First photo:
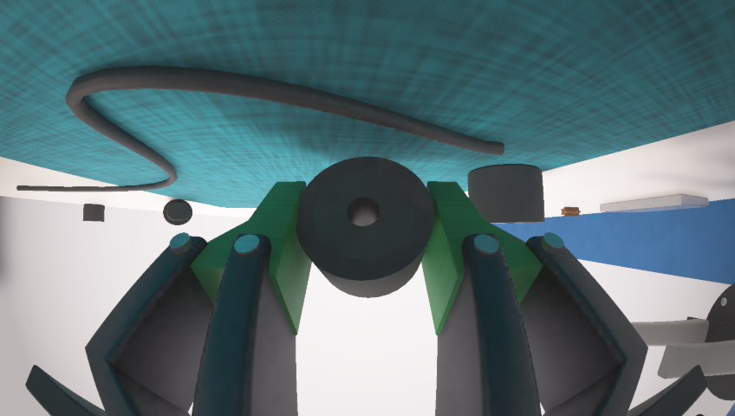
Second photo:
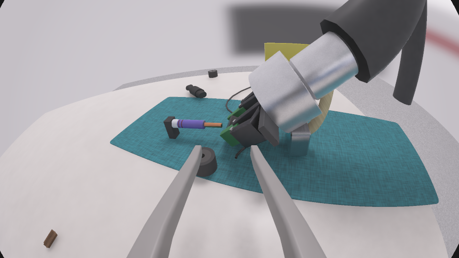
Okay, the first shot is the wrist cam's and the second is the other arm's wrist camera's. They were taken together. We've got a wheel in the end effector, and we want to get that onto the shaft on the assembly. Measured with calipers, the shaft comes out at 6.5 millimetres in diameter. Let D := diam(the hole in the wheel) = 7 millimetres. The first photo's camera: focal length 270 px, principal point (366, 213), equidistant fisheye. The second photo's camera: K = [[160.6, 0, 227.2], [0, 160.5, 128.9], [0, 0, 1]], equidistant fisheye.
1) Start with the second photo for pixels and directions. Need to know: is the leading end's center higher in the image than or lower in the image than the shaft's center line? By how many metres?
Lower, 0.0002 m
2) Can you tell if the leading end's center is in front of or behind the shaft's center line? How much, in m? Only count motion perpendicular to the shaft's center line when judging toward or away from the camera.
In front, 0.0035 m
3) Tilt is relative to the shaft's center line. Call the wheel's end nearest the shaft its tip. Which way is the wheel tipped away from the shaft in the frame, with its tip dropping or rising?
rising
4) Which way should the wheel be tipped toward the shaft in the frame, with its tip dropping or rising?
dropping
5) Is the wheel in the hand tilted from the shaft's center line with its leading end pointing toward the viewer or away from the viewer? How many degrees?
Toward, 18°
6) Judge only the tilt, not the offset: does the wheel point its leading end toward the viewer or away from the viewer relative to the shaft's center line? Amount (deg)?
Toward, 18°
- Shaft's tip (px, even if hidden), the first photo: (359, 237)
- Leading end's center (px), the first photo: (369, 244)
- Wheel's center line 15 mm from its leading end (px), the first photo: (364, 220)
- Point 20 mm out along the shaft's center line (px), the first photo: (357, 240)
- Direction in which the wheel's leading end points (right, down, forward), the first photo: [0.07, 0.47, 0.88]
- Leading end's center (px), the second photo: (227, 125)
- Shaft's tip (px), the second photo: (222, 125)
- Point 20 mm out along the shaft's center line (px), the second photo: (236, 126)
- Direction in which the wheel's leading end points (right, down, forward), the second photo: [-0.93, -0.35, -0.08]
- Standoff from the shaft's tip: 0.0087 m
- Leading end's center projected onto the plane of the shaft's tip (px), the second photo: (221, 125)
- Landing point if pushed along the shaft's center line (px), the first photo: (369, 243)
